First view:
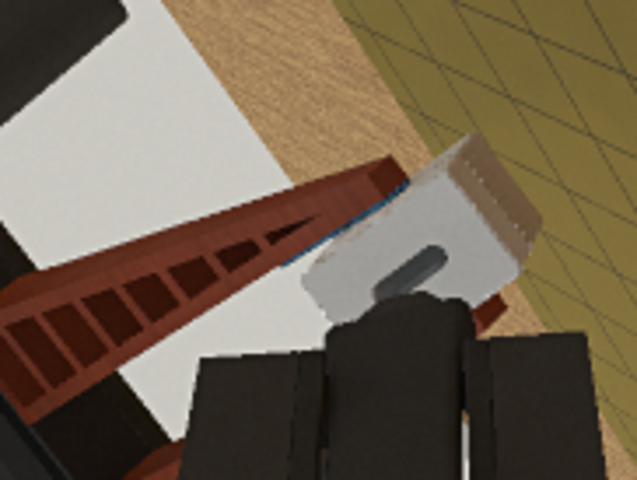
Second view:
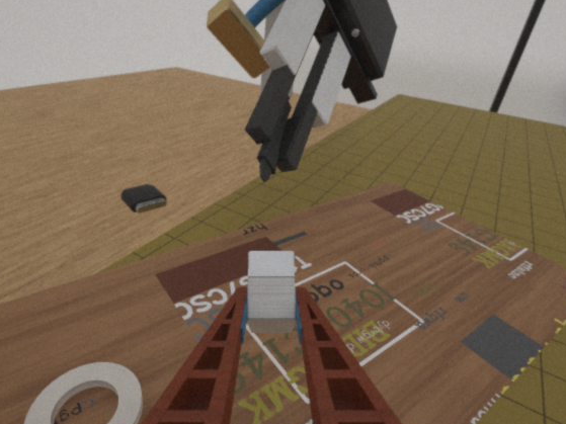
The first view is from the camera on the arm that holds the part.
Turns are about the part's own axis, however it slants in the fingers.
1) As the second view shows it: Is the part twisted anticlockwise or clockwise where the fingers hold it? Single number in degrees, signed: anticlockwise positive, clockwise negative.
-10
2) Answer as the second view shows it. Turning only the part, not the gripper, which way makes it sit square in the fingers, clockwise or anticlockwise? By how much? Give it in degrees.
Anticlockwise, 10°
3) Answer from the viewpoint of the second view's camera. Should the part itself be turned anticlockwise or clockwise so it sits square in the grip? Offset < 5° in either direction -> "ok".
Anticlockwise
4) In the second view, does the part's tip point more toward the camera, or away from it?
Toward
